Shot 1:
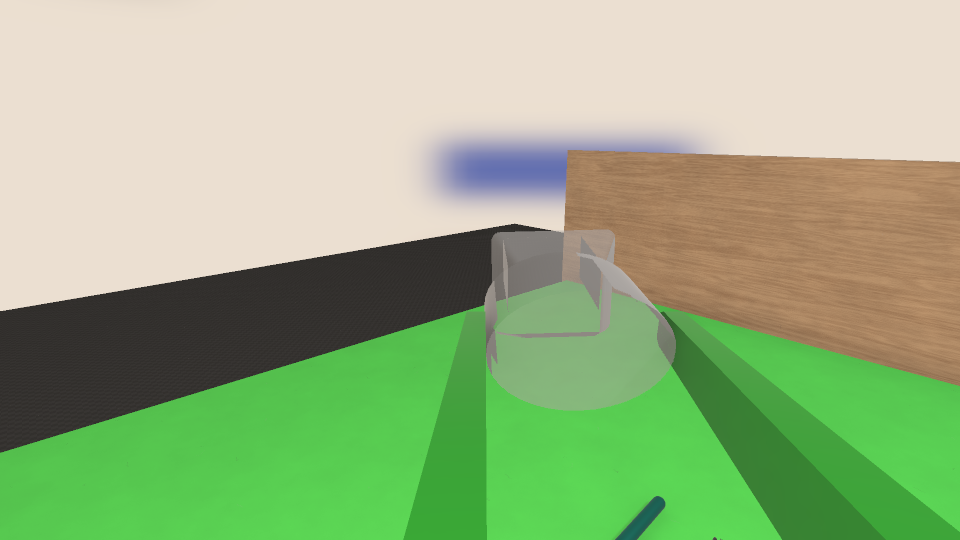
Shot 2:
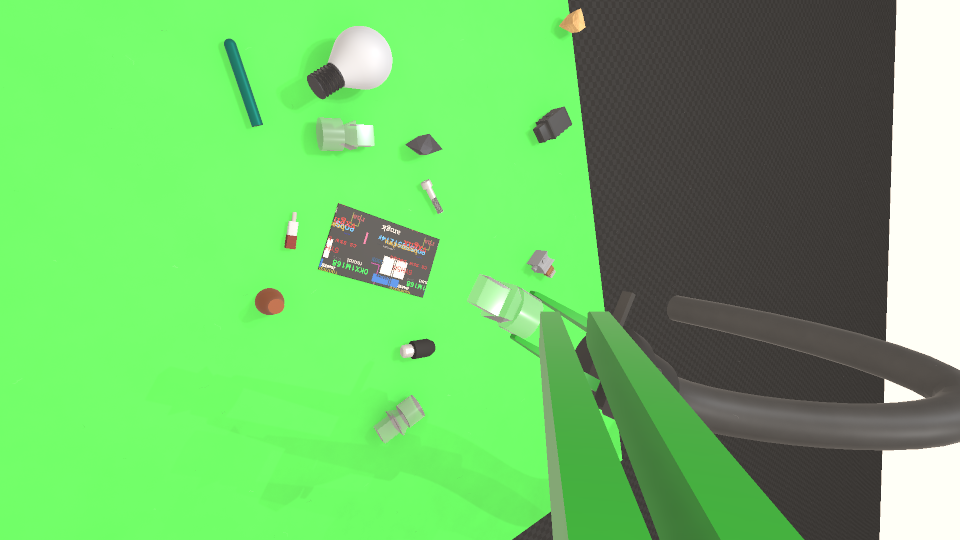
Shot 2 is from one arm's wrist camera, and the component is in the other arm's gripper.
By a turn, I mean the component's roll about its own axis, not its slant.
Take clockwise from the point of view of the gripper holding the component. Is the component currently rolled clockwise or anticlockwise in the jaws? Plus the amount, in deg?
anticlockwise, 1°

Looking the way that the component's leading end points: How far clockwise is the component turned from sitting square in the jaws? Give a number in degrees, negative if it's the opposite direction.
-1
